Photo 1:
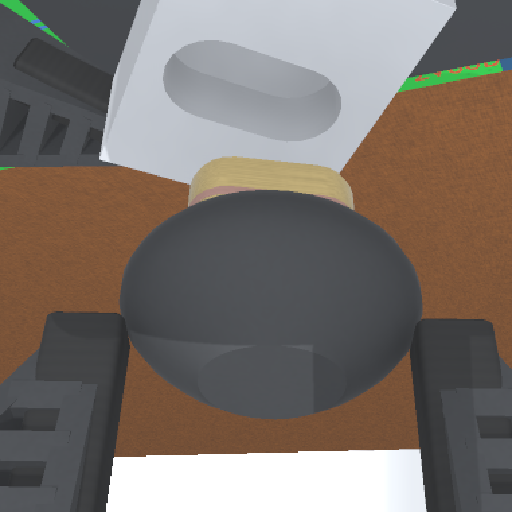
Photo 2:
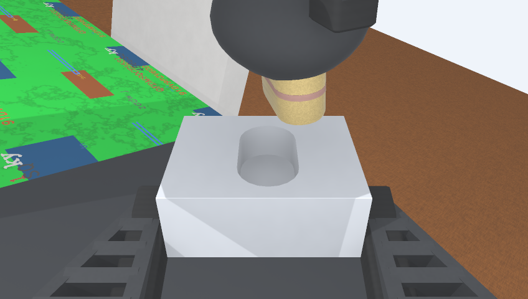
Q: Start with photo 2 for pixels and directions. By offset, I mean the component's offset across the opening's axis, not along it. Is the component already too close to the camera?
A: No

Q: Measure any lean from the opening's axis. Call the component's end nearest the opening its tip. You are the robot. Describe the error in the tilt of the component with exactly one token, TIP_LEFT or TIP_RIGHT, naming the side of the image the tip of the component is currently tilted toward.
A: TIP_RIGHT

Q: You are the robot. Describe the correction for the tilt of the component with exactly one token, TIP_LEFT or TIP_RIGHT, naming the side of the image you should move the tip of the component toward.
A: TIP_LEFT

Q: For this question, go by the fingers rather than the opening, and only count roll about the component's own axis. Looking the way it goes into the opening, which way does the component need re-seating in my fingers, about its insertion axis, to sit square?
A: Counterclockwise

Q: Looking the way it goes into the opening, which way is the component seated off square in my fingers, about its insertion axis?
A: Clockwise

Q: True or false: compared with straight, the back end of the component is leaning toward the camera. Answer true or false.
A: true

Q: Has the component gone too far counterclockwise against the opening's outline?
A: Yes

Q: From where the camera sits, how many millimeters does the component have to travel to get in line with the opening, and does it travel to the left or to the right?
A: 5 mm, to the left
